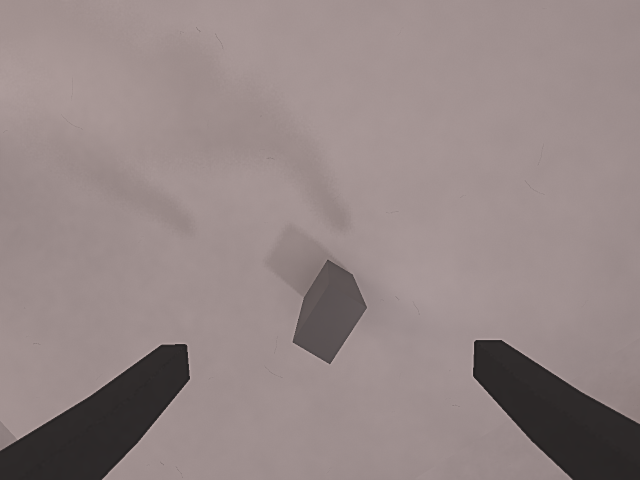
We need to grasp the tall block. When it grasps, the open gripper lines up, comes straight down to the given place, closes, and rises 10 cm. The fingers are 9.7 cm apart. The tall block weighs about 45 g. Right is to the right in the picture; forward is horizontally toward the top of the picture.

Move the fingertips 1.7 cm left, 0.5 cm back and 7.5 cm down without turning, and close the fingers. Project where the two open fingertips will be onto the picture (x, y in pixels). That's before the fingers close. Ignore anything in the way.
(224, 302) and (377, 299)

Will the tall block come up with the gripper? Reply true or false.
true

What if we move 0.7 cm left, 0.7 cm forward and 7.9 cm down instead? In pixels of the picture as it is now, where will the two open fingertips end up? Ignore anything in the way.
(241, 282) and (392, 279)

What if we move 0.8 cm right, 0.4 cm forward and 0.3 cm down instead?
(213, 346) and (493, 343)

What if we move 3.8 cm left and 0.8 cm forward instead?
(79, 337) and (361, 333)

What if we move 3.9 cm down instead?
(230, 316) and (427, 313)

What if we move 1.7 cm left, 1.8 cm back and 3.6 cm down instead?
(195, 354) and (392, 352)

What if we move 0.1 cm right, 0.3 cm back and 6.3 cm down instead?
(246, 306) and (412, 303)

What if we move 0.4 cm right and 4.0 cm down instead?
(238, 316) and (435, 313)
